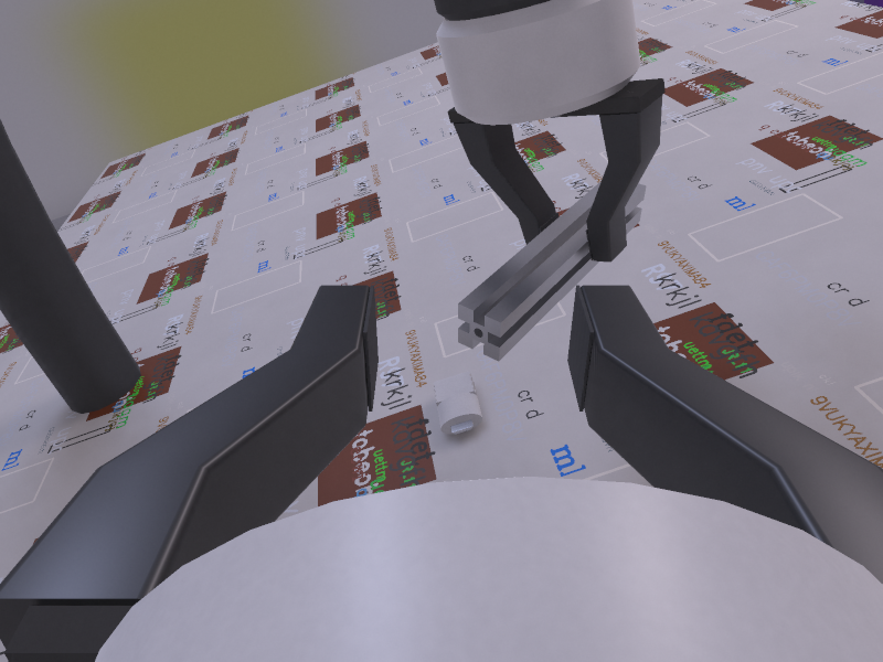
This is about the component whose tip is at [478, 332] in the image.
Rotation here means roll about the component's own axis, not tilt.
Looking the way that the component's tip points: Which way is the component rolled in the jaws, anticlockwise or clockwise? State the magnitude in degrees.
anticlockwise, 18°

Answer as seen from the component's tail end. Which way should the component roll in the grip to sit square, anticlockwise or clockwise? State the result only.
clockwise

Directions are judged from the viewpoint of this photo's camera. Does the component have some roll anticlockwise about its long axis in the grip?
no

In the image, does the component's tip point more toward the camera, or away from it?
toward

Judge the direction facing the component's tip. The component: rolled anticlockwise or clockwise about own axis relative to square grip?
clockwise
